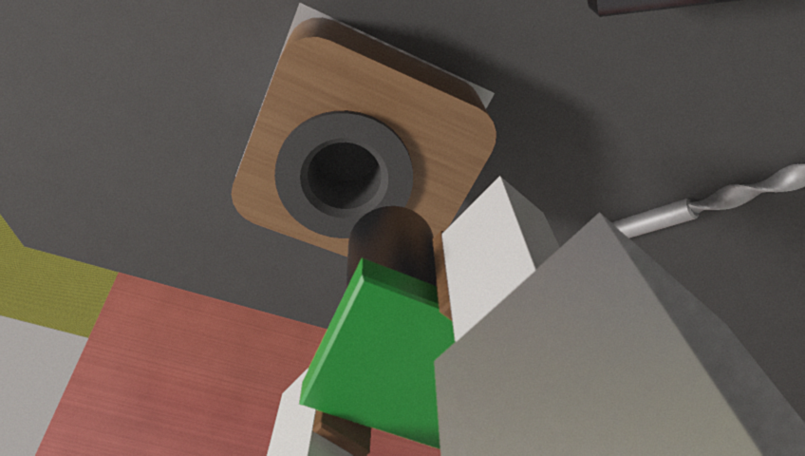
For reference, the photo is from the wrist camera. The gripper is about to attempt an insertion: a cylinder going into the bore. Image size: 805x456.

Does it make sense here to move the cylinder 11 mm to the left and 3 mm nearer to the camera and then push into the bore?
No. Tilt the cylinder's back end 6 deg further from the camera, pivoting on its leading end. Then make that move, and guide it straight in.

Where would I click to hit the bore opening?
[344, 179]

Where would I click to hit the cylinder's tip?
[391, 242]

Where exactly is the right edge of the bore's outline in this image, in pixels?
[381, 179]

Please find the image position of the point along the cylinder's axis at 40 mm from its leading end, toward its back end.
[401, 344]

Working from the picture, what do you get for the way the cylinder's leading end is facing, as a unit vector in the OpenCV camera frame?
[-0.06, -0.40, 0.91]

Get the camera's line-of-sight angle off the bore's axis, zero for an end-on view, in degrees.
26 deg

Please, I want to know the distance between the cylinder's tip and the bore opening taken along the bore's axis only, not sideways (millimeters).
27 mm

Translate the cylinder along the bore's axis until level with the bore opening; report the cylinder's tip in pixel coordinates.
[386, 188]

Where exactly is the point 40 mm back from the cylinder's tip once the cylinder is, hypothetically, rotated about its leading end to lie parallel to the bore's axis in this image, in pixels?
[401, 365]
